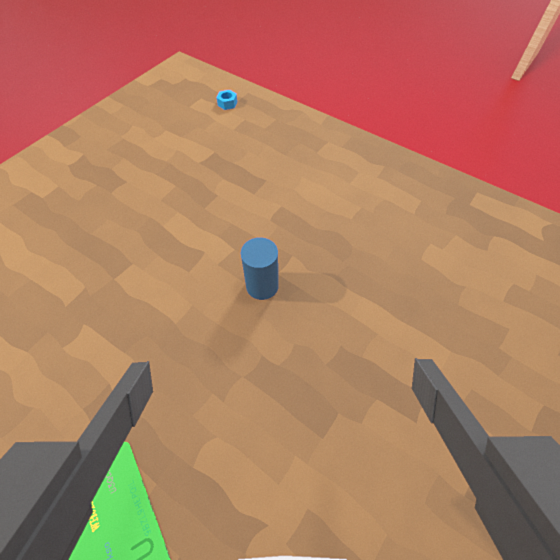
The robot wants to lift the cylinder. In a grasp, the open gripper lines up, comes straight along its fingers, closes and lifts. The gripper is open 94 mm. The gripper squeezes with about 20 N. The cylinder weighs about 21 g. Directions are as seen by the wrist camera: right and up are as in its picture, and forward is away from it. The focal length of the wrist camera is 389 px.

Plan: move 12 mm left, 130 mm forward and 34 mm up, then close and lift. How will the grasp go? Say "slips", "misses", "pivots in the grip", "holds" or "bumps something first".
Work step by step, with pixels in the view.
Open fingertips: (195, 280) and (331, 278)
Their height above the table: 31 mm
Way in: clear.
The fingers overlap it by 4 mm from their tips.
They meet a corner or a slope.
That's too steep for friction to hold.
Answer: slips

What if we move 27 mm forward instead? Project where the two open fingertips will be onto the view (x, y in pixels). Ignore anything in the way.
(172, 360) and (391, 358)

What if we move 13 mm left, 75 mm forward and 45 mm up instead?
(172, 261) and (342, 259)

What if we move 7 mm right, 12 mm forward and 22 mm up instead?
(180, 313) and (421, 310)

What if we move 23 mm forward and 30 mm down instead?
(169, 434) and (393, 432)
